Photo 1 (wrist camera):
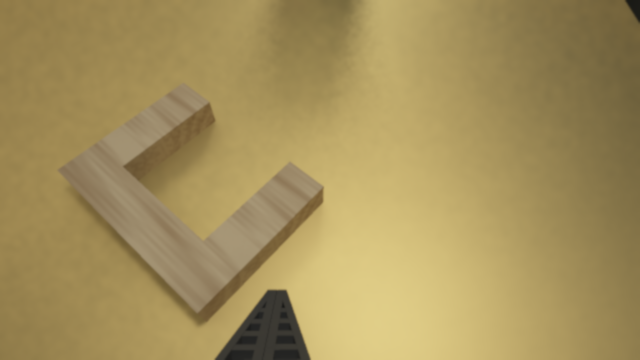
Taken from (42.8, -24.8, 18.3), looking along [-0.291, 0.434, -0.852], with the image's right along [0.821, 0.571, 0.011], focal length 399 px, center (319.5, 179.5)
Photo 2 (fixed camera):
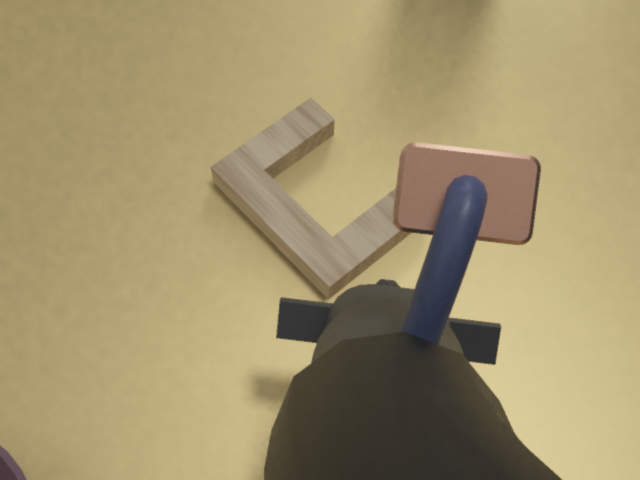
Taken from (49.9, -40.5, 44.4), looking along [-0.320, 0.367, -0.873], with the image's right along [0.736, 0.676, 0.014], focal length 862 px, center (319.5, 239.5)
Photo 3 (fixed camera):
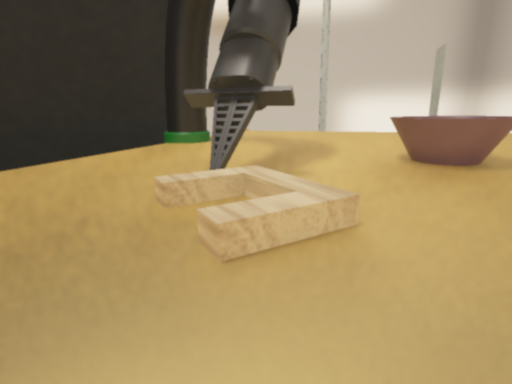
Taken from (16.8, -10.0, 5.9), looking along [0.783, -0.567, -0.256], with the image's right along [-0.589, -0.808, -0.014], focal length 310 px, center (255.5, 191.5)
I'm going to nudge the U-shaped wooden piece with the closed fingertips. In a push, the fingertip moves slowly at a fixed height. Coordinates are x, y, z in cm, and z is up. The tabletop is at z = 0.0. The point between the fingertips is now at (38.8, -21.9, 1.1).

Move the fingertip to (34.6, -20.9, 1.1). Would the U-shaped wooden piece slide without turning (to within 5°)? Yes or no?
Yes

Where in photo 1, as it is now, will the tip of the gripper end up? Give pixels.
(220, 228)
